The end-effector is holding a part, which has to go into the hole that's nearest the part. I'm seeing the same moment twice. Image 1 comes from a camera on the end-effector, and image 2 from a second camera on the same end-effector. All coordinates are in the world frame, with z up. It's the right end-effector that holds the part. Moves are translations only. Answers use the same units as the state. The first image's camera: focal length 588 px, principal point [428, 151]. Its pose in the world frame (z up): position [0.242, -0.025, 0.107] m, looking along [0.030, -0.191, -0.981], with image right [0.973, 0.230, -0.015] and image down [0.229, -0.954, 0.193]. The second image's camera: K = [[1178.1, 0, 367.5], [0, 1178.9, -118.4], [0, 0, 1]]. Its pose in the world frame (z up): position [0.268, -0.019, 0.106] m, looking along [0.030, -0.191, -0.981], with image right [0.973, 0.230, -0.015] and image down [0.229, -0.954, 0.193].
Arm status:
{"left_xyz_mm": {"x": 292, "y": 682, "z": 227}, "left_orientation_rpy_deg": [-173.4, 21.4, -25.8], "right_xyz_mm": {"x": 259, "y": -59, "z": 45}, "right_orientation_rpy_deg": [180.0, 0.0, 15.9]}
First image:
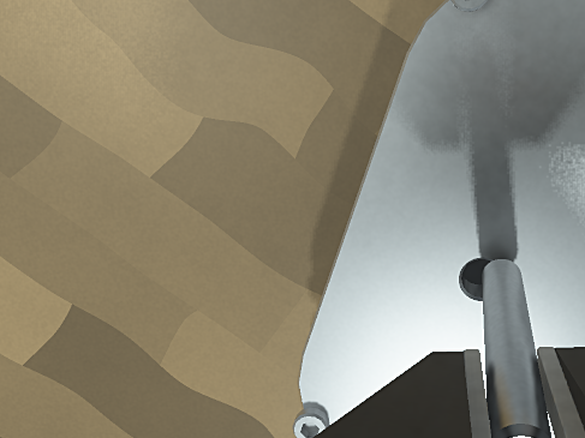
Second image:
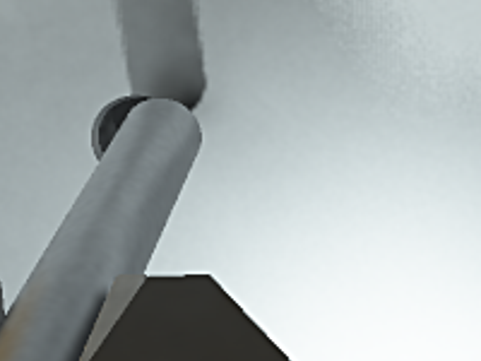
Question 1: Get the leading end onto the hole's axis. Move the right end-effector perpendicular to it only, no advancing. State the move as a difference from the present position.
{"x": -2, "y": -3, "z": 0}

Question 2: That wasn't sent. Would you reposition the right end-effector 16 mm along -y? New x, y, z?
{"x": 259, "y": -75, "z": 45}
